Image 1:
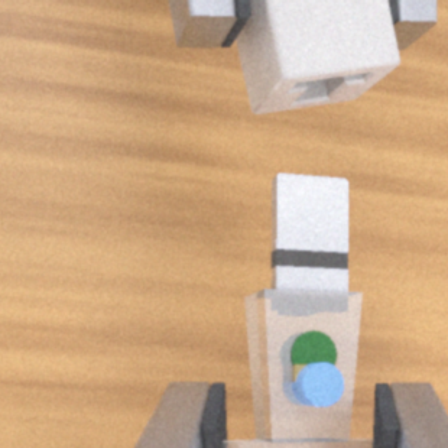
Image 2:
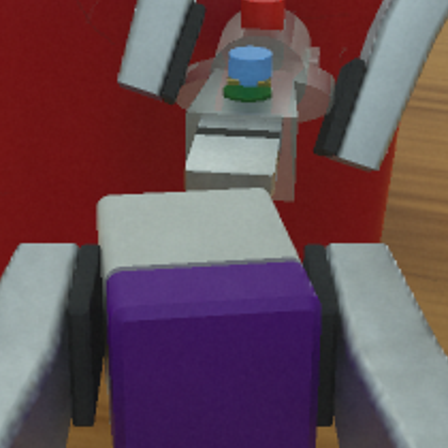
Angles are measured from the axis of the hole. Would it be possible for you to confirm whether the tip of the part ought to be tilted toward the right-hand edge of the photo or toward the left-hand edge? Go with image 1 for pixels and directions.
It ought to be tilted toward the left-hand edge.
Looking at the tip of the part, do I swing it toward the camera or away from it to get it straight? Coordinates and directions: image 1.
Toward
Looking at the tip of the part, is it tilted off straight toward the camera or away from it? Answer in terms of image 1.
Away
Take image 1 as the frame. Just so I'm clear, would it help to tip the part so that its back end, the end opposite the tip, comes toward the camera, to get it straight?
No
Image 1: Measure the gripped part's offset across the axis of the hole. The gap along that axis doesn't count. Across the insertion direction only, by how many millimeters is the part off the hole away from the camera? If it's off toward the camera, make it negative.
-3.5 mm
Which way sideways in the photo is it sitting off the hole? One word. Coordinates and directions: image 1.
left
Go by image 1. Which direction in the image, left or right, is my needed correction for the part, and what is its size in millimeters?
Right, 6.9 mm
